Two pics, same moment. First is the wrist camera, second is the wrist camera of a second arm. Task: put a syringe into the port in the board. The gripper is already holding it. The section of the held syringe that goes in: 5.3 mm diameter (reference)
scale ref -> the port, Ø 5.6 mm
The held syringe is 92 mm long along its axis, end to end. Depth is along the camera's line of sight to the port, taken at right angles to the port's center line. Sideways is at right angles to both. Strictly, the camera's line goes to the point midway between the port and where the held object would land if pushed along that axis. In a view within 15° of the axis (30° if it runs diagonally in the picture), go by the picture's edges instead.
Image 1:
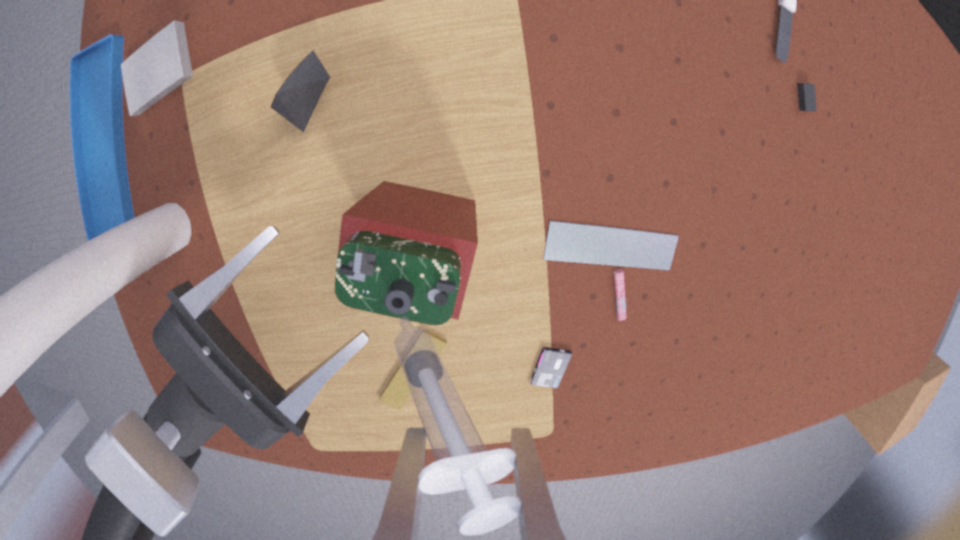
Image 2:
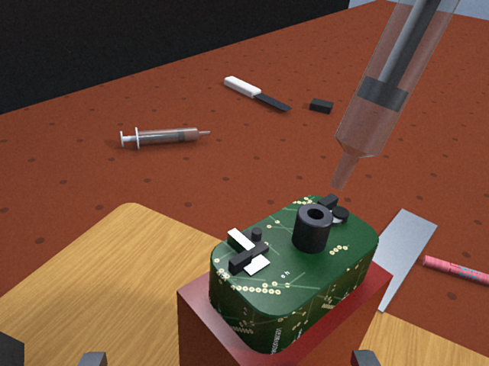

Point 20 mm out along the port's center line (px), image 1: [389, 327]
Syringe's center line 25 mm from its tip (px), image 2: [372, 113]
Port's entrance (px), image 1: [397, 303]
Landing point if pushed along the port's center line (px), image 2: [328, 211]
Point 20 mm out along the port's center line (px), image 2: [328, 163]
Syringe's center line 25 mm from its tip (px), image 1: [419, 358]
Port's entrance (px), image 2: [315, 213]
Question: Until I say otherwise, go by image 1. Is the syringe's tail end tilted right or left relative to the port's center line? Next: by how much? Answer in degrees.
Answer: 21 degrees right
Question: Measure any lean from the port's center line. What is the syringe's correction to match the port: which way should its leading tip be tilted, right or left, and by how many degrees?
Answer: Right, 21 degrees
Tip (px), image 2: [335, 187]
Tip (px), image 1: [404, 320]
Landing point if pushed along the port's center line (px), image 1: [407, 308]
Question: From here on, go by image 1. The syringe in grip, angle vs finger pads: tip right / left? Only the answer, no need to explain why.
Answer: Left
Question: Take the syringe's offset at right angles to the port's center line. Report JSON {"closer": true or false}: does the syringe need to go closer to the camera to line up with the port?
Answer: {"closer": true}
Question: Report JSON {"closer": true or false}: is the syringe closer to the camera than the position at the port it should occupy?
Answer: {"closer": false}
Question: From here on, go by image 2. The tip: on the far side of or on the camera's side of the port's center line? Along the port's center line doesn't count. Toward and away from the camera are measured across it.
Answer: Far side
